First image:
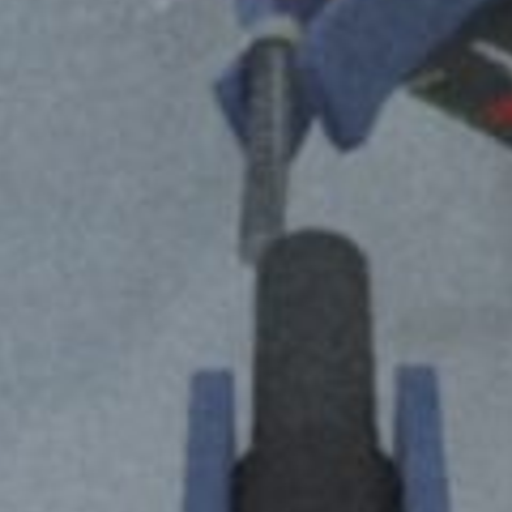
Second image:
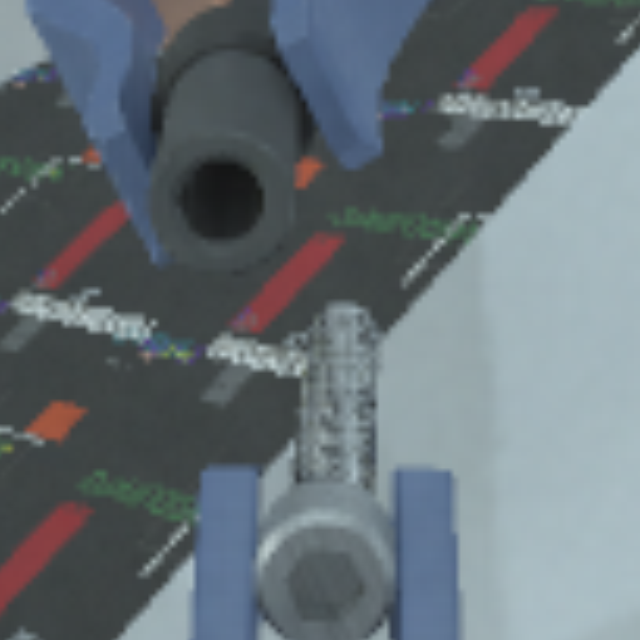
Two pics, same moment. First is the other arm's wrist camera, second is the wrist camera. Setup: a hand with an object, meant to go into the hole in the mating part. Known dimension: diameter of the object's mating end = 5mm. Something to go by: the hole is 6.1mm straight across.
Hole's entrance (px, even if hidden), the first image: (312,269)
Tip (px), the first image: (260,255)
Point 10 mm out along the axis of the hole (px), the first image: (311,195)
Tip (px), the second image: (343,337)
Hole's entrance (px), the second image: (221,204)
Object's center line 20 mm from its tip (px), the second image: (334,460)
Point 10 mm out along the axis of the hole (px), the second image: (215,250)
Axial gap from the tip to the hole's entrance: 11 mm
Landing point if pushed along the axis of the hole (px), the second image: (342,279)
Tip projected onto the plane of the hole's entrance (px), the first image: (258,340)
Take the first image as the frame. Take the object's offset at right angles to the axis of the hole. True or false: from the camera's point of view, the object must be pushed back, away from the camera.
False
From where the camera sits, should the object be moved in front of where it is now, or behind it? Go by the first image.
in front
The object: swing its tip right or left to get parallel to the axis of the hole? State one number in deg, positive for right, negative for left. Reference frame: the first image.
2
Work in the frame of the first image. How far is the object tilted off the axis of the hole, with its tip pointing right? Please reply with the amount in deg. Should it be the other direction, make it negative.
-2
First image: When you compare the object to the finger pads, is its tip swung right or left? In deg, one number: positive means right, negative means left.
-2
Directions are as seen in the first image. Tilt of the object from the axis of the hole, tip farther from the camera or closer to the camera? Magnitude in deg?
1° farther
